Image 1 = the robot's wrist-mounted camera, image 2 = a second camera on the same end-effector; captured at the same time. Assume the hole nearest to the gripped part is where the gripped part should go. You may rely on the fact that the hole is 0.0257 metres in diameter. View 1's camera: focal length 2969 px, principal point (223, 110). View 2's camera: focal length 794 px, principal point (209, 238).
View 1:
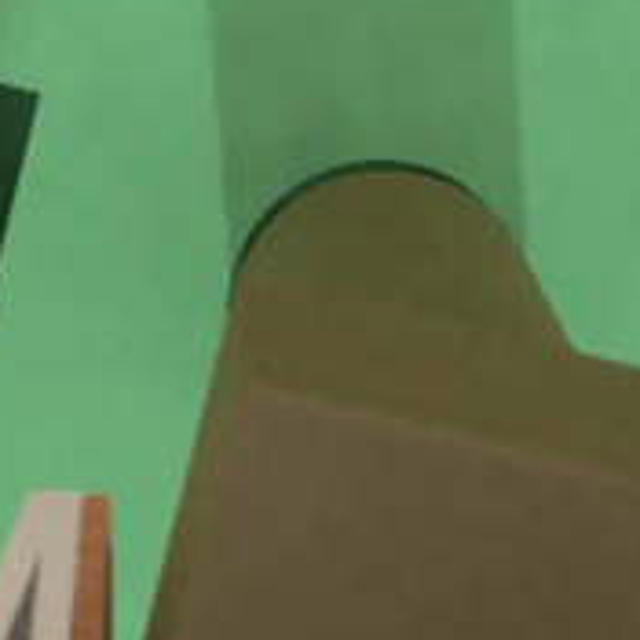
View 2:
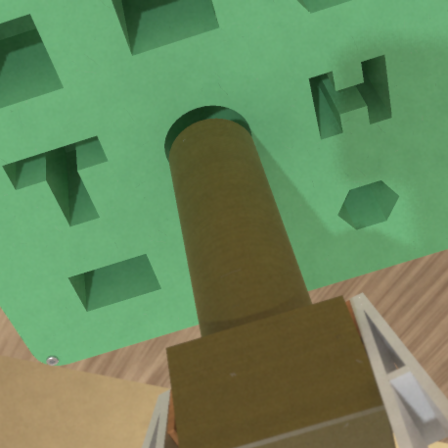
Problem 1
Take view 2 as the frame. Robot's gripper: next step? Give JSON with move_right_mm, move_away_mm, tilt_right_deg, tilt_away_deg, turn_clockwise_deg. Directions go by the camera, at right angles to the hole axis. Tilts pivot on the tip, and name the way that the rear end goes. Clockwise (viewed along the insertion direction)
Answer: {"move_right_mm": -0.1, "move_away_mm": -0.1, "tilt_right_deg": 0, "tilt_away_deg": 5, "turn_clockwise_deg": 0}
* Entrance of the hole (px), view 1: (380, 311)
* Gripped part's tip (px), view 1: (385, 320)
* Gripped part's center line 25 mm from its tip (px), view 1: (403, 390)
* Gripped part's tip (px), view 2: (212, 157)
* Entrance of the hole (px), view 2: (208, 143)
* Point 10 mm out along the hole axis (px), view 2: (214, 164)
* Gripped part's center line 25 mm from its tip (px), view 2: (226, 207)
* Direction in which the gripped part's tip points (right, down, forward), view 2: [-0.14, -0.60, 0.79]
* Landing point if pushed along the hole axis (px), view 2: (208, 143)
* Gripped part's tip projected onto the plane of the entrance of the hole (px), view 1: (379, 310)
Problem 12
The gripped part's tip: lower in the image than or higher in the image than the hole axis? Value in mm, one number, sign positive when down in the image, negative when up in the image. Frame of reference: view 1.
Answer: 0
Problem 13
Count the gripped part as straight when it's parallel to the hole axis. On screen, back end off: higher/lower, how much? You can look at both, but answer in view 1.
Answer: Lower, 5°
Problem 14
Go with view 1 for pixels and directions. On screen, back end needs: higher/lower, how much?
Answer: Higher, 5°
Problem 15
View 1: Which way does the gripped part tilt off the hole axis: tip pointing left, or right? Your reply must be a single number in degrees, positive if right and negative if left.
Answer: +1
